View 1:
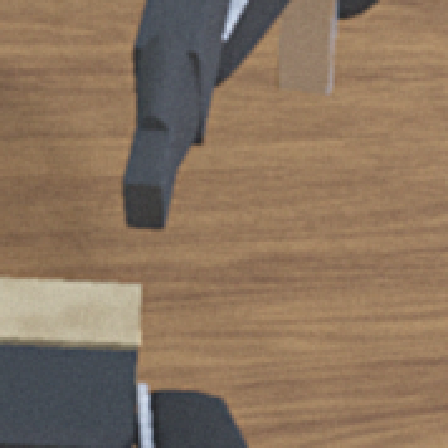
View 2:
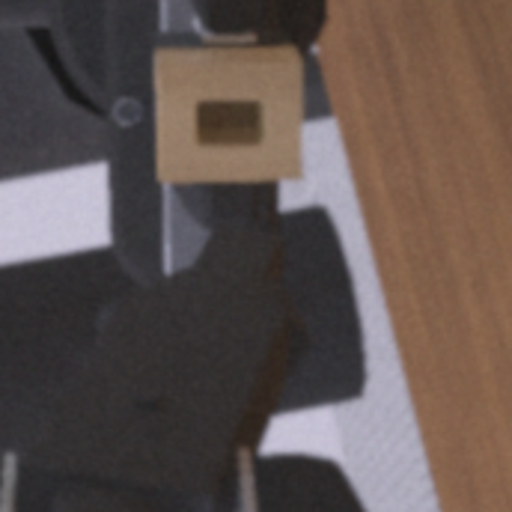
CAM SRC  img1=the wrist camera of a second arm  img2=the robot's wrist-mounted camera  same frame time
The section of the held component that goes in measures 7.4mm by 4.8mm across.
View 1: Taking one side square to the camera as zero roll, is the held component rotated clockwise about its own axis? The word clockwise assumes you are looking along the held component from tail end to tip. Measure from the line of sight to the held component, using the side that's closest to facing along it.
Yes
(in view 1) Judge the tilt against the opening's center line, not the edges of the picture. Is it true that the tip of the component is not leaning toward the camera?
Yes
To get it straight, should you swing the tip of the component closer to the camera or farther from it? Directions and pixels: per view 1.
closer
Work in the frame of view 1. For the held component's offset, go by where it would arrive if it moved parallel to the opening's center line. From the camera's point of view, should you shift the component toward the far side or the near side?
The far side
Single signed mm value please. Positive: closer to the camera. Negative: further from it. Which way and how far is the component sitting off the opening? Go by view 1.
1
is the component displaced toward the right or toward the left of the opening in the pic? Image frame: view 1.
toward the right
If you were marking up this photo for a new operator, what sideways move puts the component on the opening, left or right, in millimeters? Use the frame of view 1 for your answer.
Left, 7 mm
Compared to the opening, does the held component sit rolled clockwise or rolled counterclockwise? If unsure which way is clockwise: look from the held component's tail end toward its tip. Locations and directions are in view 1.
Clockwise
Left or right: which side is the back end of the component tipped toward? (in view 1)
Right
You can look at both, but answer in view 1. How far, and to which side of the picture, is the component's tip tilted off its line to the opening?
7° to the left
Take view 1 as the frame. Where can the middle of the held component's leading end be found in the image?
(143, 206)
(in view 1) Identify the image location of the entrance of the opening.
(67, 354)
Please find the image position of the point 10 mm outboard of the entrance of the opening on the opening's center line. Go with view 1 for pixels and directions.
(73, 300)
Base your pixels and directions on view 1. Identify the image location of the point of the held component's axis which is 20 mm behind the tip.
(168, 96)
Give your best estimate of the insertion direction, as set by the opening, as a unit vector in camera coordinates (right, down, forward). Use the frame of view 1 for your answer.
[-0.08, 0.35, -0.94]
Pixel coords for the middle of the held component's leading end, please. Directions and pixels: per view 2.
(247, 251)
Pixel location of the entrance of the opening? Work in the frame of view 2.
(230, 122)
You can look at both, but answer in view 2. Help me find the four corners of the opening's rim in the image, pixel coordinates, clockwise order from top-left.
(196, 100), (264, 99), (265, 144), (197, 145)
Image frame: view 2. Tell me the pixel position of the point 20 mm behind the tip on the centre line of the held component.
(204, 338)
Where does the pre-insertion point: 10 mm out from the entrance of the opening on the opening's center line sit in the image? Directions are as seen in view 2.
(236, 141)
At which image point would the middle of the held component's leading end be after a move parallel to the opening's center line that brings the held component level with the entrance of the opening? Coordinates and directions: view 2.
(229, 179)
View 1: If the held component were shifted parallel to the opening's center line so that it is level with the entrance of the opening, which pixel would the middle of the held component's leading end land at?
(136, 355)
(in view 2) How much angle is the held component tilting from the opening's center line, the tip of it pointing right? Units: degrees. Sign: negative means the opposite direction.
15
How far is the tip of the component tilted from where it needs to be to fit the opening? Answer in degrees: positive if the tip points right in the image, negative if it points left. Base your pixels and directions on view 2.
+15°
